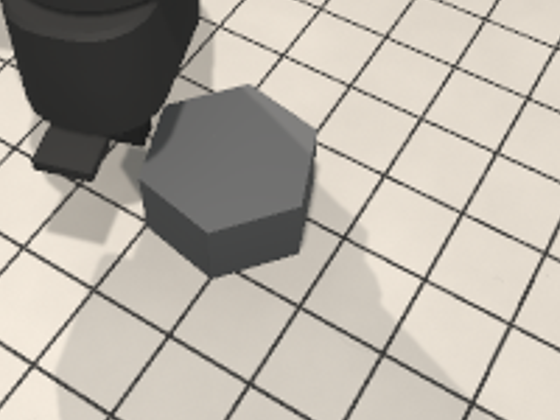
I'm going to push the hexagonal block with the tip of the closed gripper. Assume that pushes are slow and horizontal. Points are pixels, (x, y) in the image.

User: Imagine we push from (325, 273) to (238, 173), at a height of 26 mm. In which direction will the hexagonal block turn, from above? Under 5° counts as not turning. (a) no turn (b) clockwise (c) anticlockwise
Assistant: a
